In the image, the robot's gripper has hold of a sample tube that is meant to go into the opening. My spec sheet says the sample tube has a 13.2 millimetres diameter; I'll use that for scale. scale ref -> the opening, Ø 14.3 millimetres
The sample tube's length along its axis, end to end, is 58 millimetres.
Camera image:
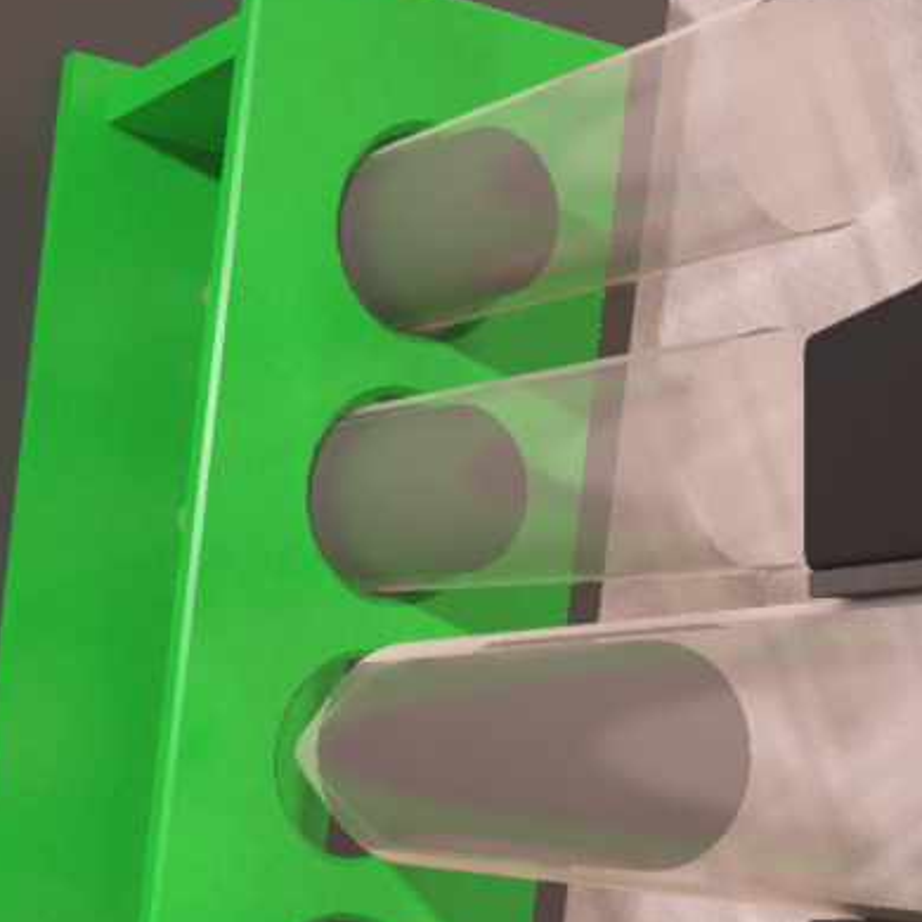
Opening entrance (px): (367, 759)
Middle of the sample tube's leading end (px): (318, 752)
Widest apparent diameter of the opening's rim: 202 px
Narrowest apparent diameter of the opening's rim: 166 px
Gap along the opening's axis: 6.7 mm
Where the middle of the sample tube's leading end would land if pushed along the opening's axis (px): (258, 747)
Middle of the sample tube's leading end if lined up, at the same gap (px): (430, 764)
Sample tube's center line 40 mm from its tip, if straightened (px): (854, 793)
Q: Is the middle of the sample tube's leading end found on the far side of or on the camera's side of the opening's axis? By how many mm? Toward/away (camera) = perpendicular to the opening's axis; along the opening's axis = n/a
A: Camera's side, 9.1 mm
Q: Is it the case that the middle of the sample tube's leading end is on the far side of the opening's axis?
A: No
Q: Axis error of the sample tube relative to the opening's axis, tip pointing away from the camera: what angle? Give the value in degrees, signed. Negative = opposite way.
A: 7
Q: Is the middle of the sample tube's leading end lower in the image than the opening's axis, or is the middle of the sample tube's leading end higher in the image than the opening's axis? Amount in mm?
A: Higher, 0.2 mm
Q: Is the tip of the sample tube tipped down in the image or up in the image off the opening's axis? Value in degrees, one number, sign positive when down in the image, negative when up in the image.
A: 2
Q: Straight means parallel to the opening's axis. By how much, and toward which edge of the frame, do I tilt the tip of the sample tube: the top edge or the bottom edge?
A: 2° toward the top edge
